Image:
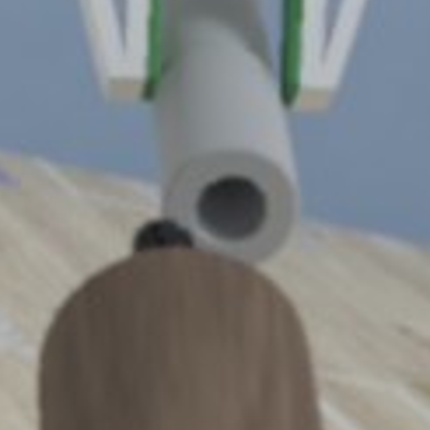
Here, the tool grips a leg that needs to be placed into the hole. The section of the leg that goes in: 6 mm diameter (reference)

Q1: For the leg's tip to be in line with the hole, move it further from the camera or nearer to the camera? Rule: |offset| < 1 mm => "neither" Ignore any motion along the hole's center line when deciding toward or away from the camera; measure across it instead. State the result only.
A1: neither
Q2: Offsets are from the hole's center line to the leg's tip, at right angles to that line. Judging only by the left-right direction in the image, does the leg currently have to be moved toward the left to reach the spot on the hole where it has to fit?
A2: No
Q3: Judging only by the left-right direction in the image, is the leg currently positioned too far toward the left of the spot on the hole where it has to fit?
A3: Yes
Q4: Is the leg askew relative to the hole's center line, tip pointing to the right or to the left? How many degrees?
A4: 0°
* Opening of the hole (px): (230, 210)
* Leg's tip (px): (162, 245)
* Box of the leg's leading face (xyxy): [131, 216, 193, 274]
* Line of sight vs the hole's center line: 26°
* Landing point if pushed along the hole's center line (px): (160, 221)
